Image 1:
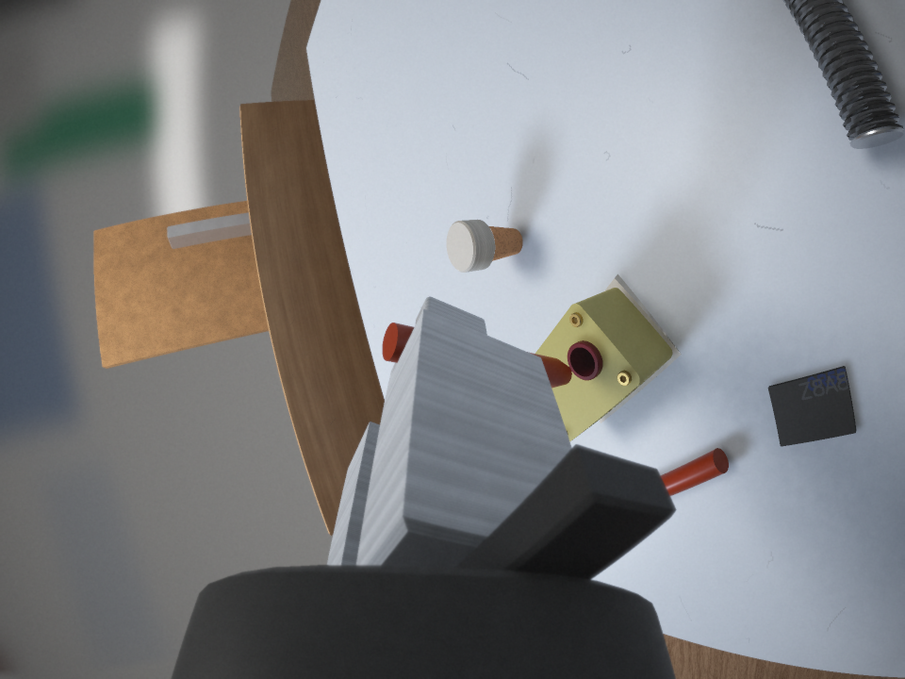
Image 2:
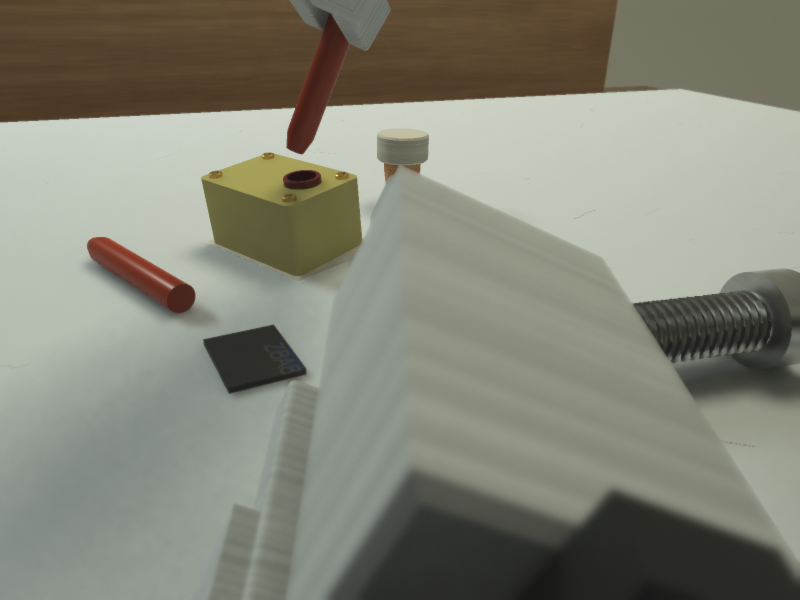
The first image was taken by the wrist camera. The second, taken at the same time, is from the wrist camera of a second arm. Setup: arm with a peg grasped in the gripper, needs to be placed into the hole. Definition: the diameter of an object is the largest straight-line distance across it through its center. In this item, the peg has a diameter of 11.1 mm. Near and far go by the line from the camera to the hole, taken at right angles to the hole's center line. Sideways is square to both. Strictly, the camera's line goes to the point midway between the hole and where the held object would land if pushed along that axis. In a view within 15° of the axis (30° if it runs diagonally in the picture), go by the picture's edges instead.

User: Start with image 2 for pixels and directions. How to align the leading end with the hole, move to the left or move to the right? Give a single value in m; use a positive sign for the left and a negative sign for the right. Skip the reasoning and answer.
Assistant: -0.002
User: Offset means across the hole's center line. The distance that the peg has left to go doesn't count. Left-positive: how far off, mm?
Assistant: 2 mm
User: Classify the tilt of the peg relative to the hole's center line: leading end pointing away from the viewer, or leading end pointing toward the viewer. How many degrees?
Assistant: toward, 5 deg
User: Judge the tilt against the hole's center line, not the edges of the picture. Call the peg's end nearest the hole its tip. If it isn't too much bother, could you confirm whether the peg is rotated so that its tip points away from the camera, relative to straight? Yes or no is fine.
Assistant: No
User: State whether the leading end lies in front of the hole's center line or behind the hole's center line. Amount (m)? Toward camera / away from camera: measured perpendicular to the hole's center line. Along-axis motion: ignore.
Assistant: behind, 0.001 m
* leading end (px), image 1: (564, 375)
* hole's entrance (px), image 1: (582, 362)
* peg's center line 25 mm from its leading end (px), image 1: (514, 365)
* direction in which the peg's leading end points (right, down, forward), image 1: [0.85, 0.19, 0.49]
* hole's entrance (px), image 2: (301, 176)
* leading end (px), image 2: (294, 150)
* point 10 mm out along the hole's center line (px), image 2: (298, 152)
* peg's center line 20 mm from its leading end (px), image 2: (312, 103)
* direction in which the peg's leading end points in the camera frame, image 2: [-0.40, 0.86, 0.32]
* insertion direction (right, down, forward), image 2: [0.05, 0.86, 0.51]
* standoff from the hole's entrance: 0.011 m
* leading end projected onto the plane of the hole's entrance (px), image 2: (298, 175)
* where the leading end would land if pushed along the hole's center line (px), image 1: (581, 365)
